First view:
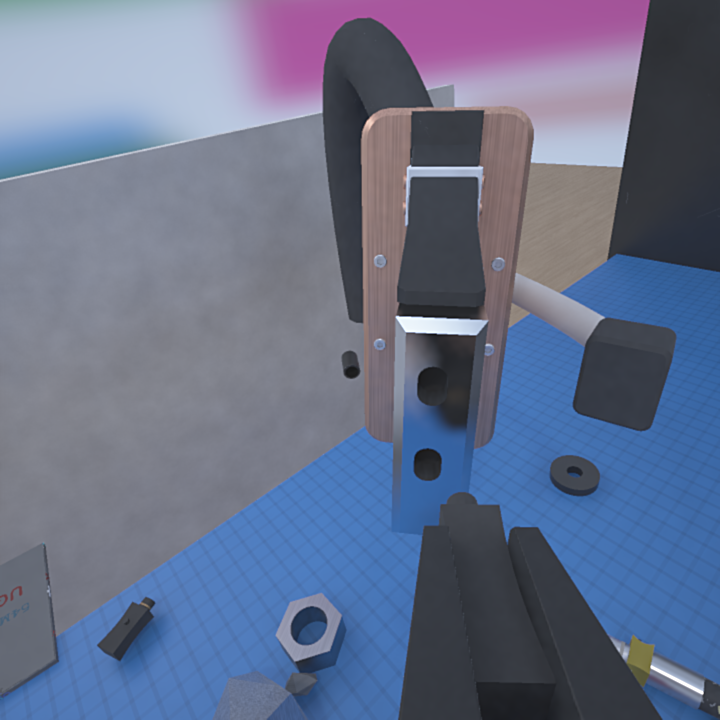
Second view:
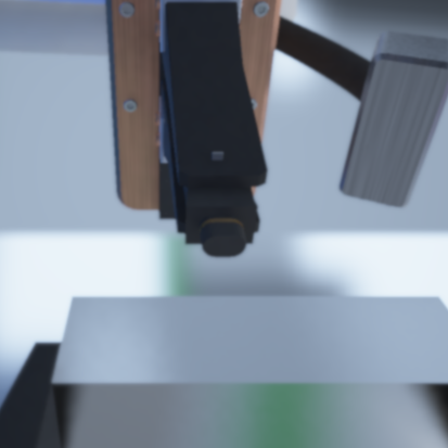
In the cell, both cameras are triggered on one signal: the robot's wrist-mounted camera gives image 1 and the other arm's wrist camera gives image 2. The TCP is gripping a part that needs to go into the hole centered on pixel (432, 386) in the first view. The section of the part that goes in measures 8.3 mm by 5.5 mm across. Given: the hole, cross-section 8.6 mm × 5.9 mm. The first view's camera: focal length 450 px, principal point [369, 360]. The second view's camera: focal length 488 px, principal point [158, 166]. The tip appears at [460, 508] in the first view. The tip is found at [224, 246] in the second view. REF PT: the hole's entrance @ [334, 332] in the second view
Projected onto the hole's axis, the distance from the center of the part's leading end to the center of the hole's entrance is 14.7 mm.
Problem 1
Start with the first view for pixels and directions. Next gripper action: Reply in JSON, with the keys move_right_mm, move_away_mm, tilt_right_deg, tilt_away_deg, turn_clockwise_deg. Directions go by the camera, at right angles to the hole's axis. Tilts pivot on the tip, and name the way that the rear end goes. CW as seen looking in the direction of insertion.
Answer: {"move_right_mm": -4.7, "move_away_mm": -16.7, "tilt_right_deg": -7, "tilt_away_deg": -1, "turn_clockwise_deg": 0}
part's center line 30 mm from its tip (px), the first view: [500, 696]
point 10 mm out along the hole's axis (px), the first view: [431, 414]
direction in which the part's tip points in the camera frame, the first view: [0.02, -0.44, 0.90]
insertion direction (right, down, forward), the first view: [0.14, -0.43, 0.89]
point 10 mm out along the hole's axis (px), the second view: [316, 290]
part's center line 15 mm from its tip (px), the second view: [215, 197]
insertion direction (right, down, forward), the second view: [0.00, 0.45, -0.89]
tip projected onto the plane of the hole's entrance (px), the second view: [236, 303]
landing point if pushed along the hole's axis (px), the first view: [457, 457]
